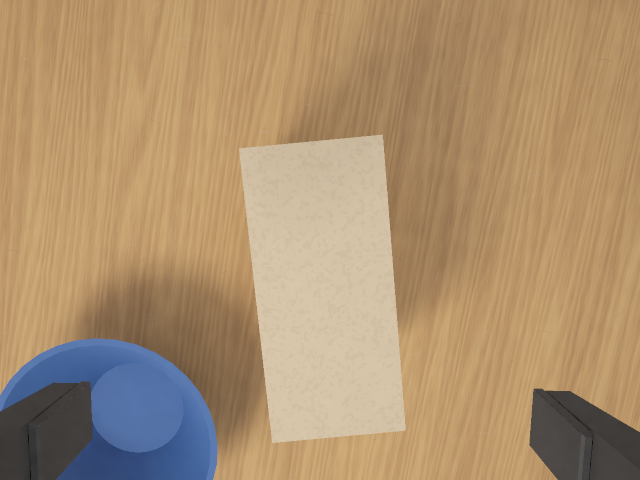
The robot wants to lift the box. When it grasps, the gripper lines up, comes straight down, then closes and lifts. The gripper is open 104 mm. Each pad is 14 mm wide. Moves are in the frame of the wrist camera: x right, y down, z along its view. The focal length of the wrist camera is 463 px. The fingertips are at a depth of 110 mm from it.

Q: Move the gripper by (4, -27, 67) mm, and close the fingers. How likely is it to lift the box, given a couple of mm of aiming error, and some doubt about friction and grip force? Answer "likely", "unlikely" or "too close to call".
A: too close to call

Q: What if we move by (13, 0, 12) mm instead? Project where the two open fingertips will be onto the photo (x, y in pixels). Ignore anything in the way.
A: (165, 392) and (559, 398)

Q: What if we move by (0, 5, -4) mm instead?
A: (84, 436) and (537, 443)

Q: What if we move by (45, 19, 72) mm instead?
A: (298, 391) and (562, 395)

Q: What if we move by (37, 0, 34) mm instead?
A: (265, 369) and (599, 375)
